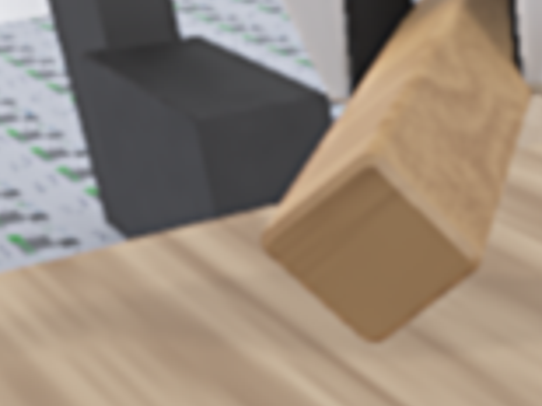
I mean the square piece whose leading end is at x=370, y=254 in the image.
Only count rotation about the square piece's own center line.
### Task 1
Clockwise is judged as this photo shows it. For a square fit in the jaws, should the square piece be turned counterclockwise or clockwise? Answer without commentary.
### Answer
Clockwise
